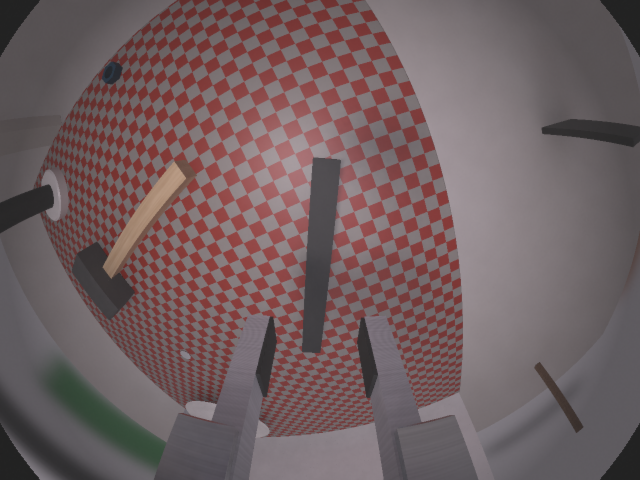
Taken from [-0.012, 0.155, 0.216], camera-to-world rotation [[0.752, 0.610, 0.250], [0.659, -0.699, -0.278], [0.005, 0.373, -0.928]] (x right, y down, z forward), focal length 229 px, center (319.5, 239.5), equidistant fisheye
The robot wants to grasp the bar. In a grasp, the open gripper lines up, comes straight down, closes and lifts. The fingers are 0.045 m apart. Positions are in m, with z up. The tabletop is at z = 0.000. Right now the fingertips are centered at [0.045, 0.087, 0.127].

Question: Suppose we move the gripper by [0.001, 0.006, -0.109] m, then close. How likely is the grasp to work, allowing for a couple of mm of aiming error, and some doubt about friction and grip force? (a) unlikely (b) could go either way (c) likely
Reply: b

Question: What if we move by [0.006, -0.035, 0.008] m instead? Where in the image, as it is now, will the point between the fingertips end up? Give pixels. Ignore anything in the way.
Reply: [286, 372]

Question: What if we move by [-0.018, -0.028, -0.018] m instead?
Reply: [267, 319]
